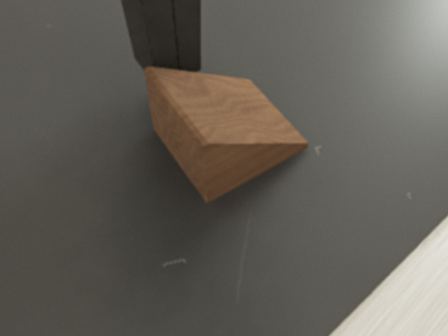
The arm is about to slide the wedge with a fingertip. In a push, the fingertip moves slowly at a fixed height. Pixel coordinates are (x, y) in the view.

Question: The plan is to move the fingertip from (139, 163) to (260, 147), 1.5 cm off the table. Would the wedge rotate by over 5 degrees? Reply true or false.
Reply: true
